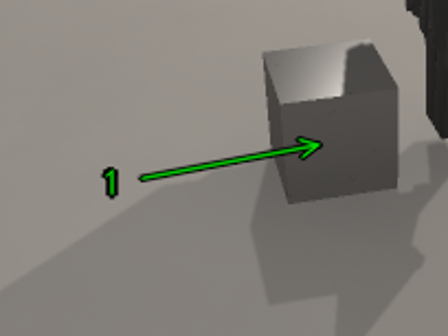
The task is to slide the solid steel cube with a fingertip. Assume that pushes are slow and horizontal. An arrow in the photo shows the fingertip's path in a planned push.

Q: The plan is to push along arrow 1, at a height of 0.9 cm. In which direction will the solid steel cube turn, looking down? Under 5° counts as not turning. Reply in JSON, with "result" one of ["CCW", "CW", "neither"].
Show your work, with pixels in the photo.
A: The push goes from (142, 178) to (318, 145).
In the photo, it goes mostly right.
The center of mass is at (329, 119). Projected to the push's height, it's at (330, 143).
The push's line passes through the center of mass.
Pushing right, through the center of mass, slides it with almost no turn.
Answer: {"result": "neither"}
